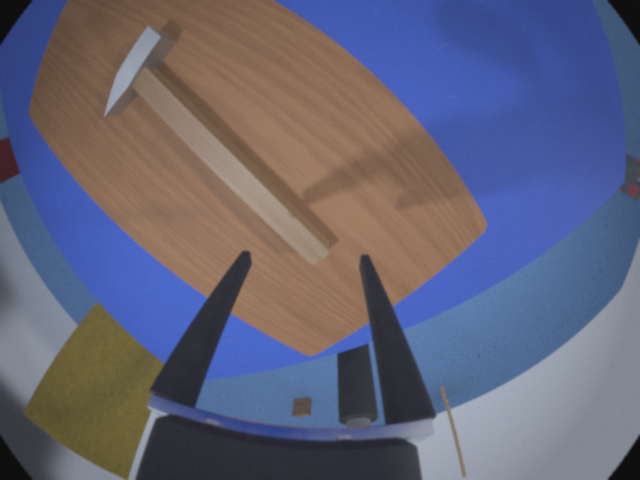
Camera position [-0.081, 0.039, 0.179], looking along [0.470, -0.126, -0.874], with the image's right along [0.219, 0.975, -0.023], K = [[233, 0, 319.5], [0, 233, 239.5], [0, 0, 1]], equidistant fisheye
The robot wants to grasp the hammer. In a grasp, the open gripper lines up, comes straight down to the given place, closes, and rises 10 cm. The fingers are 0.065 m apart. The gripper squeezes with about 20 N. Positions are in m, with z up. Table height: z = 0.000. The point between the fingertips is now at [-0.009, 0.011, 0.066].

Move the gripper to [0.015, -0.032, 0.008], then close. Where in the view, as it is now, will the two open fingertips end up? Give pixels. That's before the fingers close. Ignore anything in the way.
[235, 251] and [306, 254]

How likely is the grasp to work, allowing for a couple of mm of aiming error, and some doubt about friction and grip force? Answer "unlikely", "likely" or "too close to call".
unlikely

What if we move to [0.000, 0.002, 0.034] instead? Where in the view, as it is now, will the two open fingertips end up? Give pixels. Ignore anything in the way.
[255, 246] and [343, 249]
